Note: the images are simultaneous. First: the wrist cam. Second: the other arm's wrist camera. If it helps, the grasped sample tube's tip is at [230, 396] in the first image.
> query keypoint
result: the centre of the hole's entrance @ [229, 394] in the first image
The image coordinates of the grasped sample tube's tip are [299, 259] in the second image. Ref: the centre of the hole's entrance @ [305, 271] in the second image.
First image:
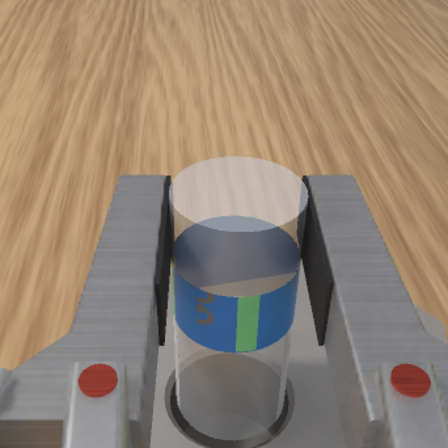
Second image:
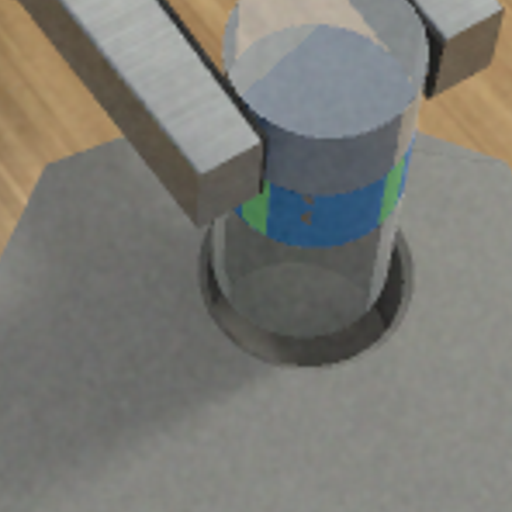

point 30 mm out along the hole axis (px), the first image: [232, 299]
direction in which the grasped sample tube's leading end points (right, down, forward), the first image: [-0.01, 0.82, 0.58]
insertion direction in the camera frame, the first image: [0.00, 0.82, 0.58]
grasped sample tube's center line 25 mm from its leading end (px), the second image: [310, 174]
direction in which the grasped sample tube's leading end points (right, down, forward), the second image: [0.00, 0.55, 0.84]
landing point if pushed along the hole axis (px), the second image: [299, 263]
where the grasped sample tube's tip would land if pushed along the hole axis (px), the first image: [230, 399]
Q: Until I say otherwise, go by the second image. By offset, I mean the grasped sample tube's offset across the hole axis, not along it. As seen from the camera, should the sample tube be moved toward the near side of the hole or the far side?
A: near
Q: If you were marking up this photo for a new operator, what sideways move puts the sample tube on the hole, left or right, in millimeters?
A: Right, 1.1 mm
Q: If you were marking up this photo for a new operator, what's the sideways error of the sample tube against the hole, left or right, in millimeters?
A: Left, 1.1 mm
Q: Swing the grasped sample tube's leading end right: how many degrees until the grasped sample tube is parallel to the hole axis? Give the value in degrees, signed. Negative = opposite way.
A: 0
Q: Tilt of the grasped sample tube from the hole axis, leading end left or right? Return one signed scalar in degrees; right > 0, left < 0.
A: 0
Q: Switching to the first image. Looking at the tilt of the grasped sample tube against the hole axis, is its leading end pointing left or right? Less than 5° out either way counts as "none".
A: none
